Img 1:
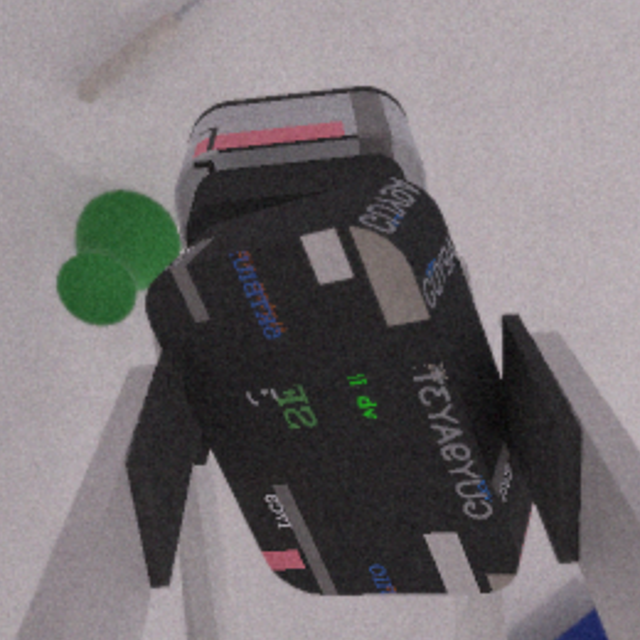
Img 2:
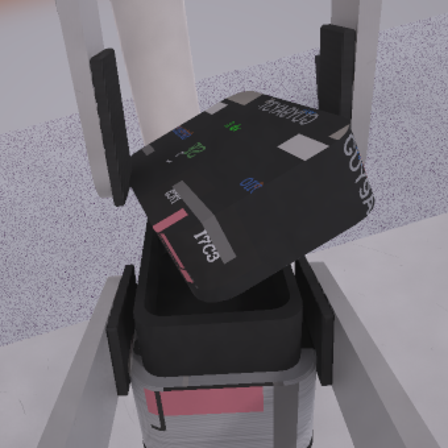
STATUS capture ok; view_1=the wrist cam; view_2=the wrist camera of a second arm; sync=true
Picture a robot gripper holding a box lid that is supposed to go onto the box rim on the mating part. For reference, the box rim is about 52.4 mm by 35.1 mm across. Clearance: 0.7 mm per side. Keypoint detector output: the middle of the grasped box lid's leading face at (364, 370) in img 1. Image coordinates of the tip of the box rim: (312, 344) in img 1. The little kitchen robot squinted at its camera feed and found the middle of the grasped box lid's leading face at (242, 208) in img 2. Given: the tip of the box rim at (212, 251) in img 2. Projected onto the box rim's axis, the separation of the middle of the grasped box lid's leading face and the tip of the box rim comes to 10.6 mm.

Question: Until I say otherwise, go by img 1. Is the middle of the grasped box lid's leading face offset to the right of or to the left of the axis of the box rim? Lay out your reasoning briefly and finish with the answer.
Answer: Leading end at (364, 370), box rim at (312, 344)
Gap along the axis ≈ 10.6 mm
Pushed straight on, it lands at (359, 334)
Its miss has a component of 47.9 px right
Scale that way ≈ 6.21 px/mm
Offset = 47.9 / 6.21 = 7.7 mm
=> right
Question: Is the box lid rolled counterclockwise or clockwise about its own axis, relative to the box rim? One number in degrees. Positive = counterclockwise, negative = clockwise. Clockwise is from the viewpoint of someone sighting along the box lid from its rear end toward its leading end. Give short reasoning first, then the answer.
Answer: Across its leading end, its midline runs from (254, 387) to (492, 350)
Matched to the box rim, that would run from (245, 355) to (498, 386)
So it's rolled about 17° counterclockwise
=> 17
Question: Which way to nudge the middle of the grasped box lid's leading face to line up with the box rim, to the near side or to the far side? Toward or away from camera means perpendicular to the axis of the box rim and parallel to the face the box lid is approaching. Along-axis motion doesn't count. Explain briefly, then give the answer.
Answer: Img 1: leading end at (364, 370), box rim at (312, 344)
Img 2: leading end at (242, 208), box rim at (212, 251)
Let g be the gap along the axis, d the offset away from img 1's camera, and s the offset to the right in img 1
s ≈ 7.7 mm
In img 1 it looks 4.2 mm out along the axis: 0.51 g + 0.86 d - 0.04 s = 4.2
In img 2 it looks 9.5 mm out along the axis: 0.84 g - 0.55 d = 9.5
Solving: g = 10.6 mm, d = -1.1 mm
=> far side
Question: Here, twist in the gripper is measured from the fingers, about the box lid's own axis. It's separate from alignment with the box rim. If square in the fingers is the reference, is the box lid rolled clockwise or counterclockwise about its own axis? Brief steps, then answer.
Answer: Across its leading end, its midline runs from (254, 387) to (492, 350)
Square in the fingers, that would run from (245, 356) to (498, 386)
So it's rolled about 17° counterclockwise
=> counterclockwise
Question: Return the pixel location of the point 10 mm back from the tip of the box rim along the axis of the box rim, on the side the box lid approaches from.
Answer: (313, 377)
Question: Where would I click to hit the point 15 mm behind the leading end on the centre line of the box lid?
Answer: (332, 427)
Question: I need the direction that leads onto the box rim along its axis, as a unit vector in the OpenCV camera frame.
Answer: [0.04, -0.46, 0.88]
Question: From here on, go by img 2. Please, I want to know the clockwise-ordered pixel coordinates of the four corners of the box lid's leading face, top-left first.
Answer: (147, 211), (265, 140), (392, 203), (205, 315)
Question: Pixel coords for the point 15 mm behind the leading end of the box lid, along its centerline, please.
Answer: (215, 154)
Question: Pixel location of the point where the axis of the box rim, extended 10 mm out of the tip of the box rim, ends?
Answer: (209, 215)
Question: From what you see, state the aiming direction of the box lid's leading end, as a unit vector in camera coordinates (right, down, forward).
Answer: [0.46, 0.77, 0.45]
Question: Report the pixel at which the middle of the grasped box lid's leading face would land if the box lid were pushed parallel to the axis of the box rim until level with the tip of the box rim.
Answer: (243, 246)
